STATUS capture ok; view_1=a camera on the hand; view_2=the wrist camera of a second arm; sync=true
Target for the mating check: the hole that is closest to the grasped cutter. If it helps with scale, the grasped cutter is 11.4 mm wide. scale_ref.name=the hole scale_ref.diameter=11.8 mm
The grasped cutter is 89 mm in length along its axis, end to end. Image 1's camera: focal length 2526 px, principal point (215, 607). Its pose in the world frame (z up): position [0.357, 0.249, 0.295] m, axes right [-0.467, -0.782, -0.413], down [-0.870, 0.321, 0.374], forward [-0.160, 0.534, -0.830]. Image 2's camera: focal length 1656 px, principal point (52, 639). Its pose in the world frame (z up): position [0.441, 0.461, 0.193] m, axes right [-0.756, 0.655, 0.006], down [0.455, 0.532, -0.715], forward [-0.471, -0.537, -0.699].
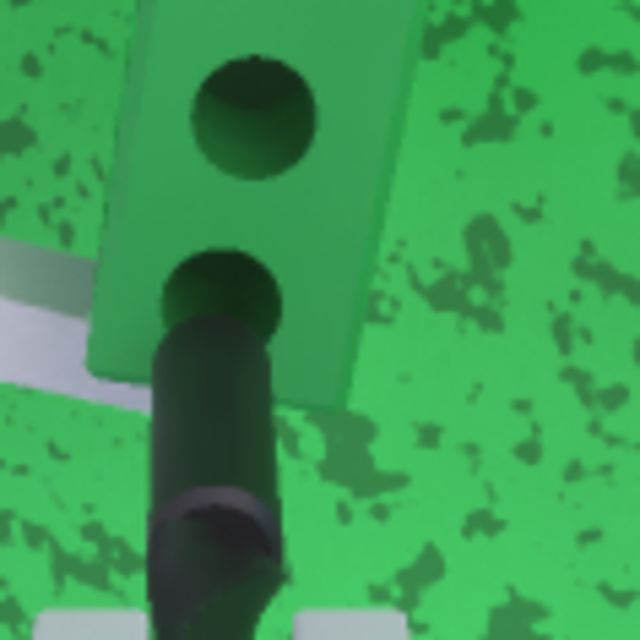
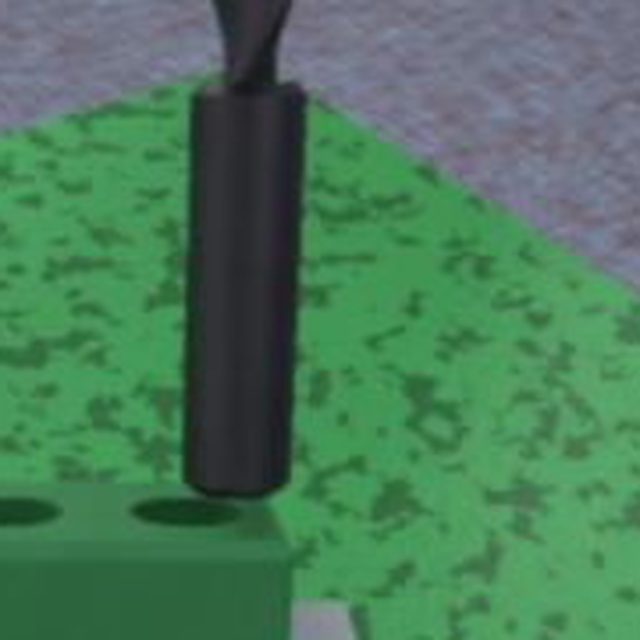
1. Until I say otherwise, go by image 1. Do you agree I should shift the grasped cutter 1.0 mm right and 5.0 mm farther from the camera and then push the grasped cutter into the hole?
No. That move goes the wrong way. Shift the grasped cutter 1.0 mm right and 5.0 mm closer to the camera. Then slide it straight in.
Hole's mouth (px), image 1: (221, 306)
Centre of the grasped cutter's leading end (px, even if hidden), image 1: (211, 364)
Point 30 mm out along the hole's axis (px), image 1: (221, 435)
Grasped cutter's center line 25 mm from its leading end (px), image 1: (213, 475)
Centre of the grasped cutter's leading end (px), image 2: (235, 489)
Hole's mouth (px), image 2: (185, 511)
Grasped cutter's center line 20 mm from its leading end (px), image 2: (241, 294)
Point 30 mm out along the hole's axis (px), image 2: (194, 217)
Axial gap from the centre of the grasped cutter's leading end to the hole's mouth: 2.5 mm
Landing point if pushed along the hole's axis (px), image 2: (234, 512)
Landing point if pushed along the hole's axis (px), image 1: (211, 354)

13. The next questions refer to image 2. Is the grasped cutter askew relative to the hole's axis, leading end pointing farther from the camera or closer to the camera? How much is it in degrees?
0.7° closer
